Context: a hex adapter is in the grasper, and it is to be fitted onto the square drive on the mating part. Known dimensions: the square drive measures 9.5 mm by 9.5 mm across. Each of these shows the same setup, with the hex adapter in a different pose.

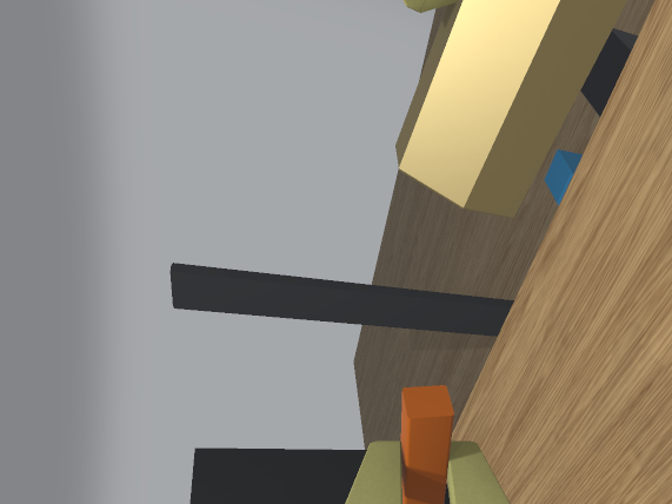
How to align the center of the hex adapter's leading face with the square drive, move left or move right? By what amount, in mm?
left, 1 mm
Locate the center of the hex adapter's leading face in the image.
(453, 183)

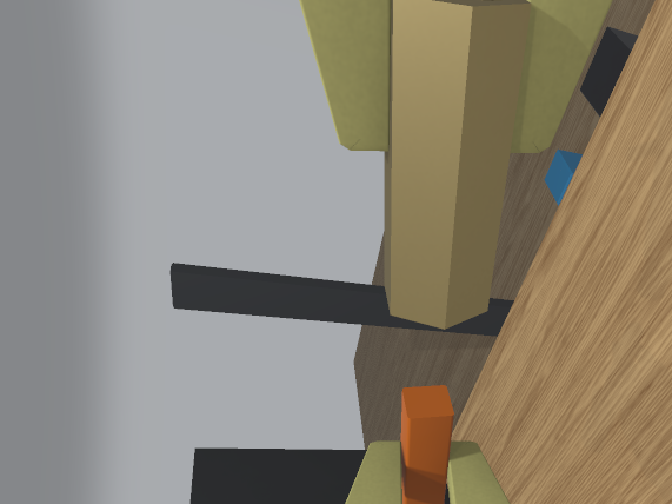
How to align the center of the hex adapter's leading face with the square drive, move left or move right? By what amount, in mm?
0 mm
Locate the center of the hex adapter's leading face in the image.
(434, 299)

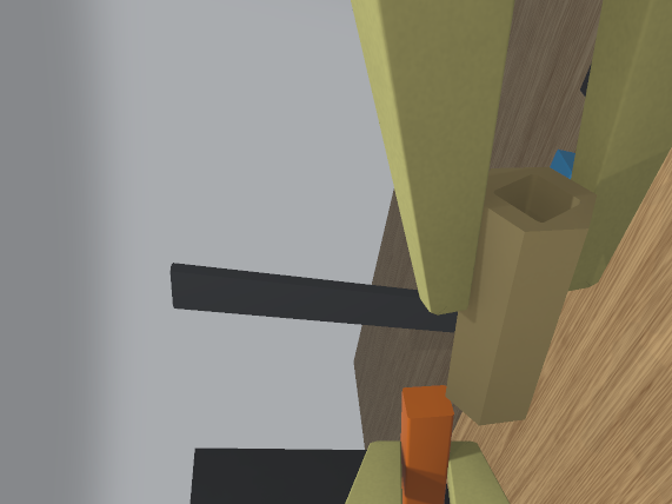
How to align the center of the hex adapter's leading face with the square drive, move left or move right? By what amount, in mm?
left, 13 mm
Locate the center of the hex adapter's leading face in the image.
(490, 391)

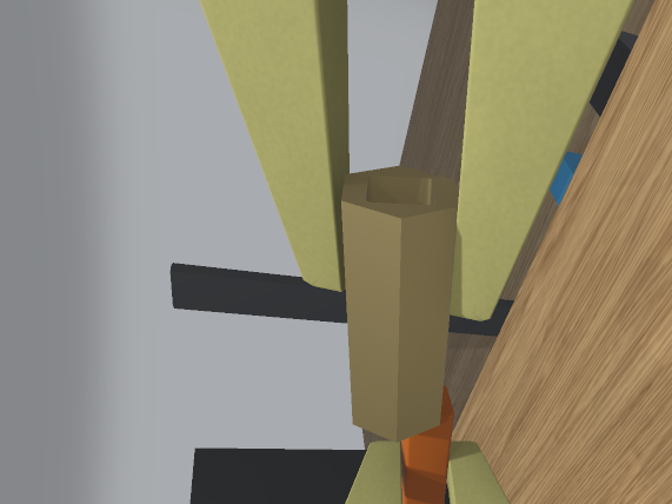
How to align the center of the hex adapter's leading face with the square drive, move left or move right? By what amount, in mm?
right, 6 mm
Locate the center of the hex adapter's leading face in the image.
(396, 408)

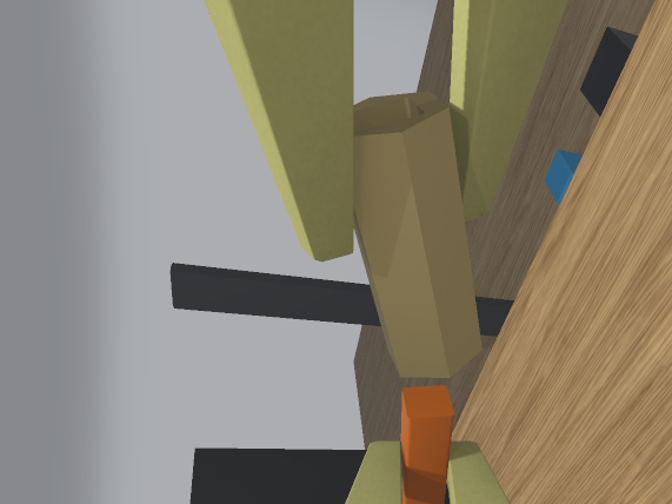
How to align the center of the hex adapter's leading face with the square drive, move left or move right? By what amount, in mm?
left, 1 mm
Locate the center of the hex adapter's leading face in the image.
(434, 350)

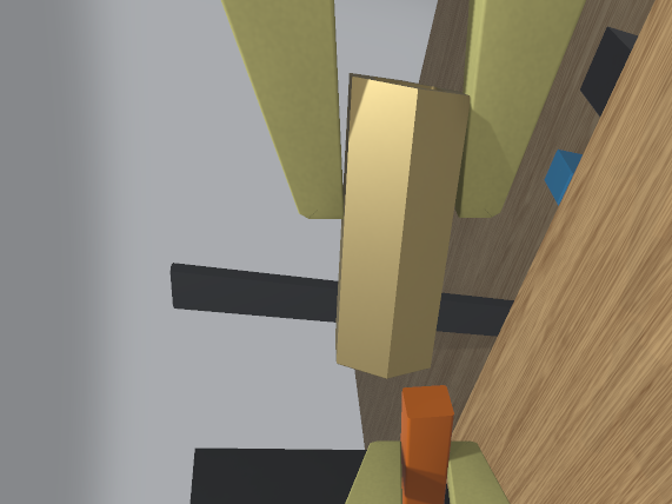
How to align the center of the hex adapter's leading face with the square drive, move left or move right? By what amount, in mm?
right, 9 mm
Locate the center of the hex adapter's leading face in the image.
(381, 354)

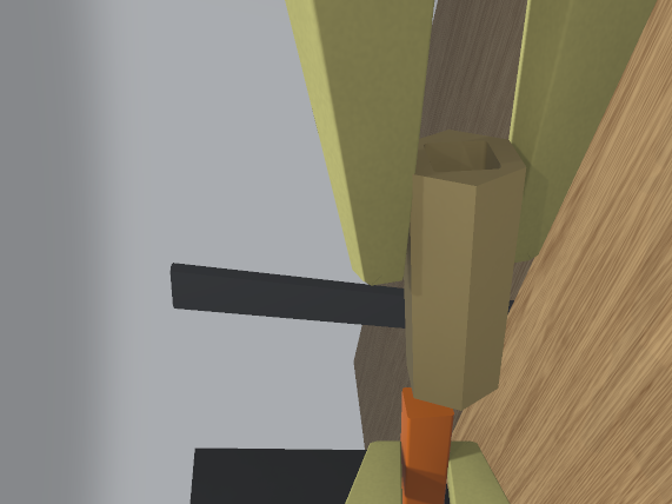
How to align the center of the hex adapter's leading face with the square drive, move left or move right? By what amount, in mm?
left, 4 mm
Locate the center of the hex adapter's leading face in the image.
(451, 377)
